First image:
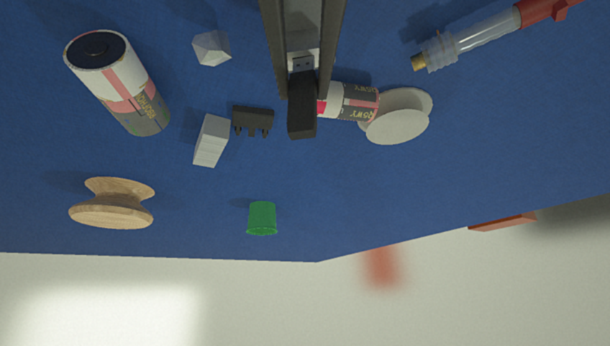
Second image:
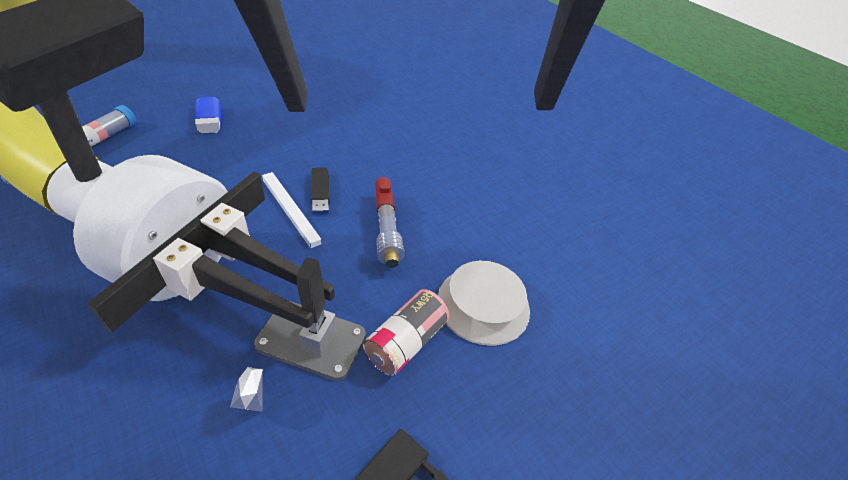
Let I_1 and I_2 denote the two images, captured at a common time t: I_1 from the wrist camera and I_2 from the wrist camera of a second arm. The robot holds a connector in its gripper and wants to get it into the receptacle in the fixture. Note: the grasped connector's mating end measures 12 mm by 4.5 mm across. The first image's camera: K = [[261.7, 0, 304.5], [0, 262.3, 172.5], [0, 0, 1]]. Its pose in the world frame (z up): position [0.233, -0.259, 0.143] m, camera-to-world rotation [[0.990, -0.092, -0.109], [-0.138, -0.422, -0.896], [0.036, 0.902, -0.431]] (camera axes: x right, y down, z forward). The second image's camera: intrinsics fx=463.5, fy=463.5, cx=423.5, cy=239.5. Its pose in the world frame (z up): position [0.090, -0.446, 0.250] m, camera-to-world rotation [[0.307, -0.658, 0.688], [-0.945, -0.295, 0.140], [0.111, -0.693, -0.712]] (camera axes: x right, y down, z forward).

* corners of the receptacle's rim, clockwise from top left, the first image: (291, 57), (314, 54), (315, 62), (293, 65)
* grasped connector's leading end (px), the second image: (317, 323)
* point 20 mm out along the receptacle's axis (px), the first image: (304, 86)
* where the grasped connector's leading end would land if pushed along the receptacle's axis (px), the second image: (317, 323)
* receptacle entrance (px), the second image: (317, 324)
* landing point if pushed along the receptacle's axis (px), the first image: (303, 59)
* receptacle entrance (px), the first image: (303, 60)
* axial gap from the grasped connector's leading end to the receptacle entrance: 0 mm
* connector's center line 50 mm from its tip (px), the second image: (307, 269)
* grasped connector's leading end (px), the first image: (304, 60)
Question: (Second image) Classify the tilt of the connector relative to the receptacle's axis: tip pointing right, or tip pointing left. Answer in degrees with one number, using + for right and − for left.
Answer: 3
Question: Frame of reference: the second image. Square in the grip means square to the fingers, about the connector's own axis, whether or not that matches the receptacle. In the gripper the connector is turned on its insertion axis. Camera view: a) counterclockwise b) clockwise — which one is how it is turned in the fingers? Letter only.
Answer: a
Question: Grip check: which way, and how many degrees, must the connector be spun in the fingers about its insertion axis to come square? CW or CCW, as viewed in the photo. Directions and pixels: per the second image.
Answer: CW 14°
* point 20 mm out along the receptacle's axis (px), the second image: (315, 303)
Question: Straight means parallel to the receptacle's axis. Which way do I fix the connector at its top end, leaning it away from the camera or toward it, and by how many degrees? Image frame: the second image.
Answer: Away from the camera, 2°
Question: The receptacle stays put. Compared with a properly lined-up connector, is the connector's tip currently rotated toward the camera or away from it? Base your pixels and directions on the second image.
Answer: The tip is rotated 2° away from the camera.
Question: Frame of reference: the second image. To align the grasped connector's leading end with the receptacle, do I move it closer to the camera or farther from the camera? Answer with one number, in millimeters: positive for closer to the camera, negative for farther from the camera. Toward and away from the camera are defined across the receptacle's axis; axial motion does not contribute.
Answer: 0
